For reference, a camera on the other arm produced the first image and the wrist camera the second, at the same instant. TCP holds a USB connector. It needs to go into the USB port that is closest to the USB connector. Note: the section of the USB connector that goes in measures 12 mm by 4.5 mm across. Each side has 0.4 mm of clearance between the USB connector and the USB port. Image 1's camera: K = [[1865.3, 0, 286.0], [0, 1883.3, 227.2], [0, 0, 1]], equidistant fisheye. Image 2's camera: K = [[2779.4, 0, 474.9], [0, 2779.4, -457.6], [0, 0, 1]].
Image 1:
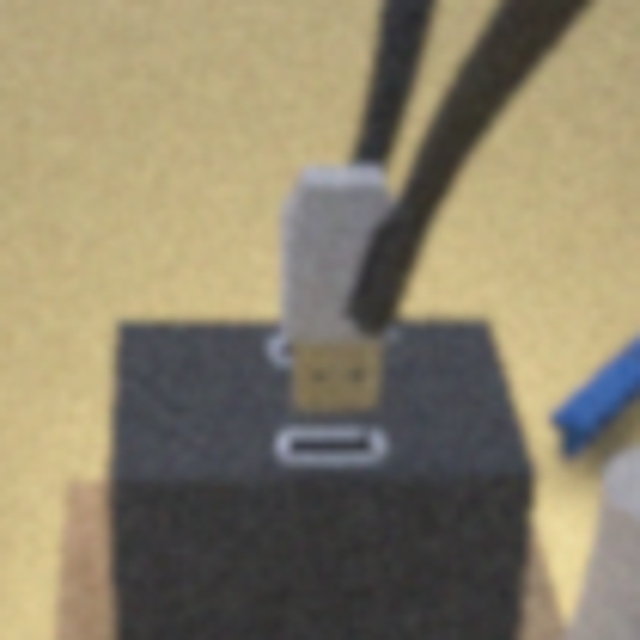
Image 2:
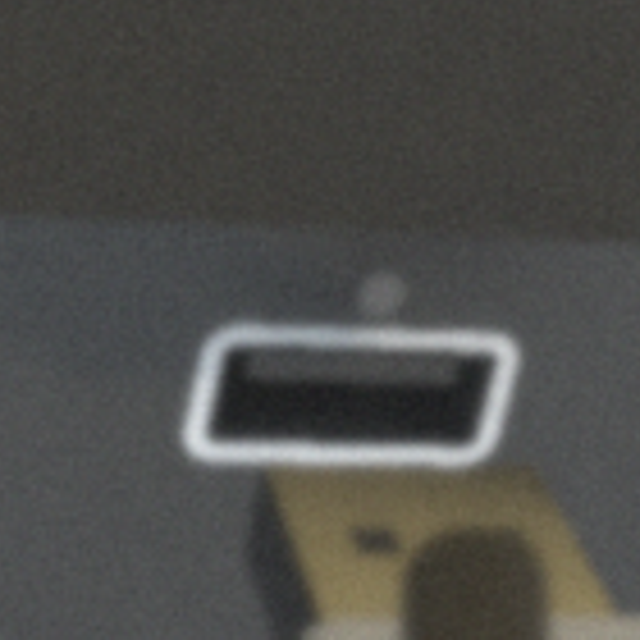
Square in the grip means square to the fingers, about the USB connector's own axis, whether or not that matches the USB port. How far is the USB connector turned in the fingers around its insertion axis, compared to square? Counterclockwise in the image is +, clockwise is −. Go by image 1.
-12°

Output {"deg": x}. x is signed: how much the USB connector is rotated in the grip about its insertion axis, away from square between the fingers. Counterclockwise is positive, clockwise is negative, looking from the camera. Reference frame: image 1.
{"deg": -12}

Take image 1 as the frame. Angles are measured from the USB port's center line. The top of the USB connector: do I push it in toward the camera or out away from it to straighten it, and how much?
Out away from the camera, 5 degrees
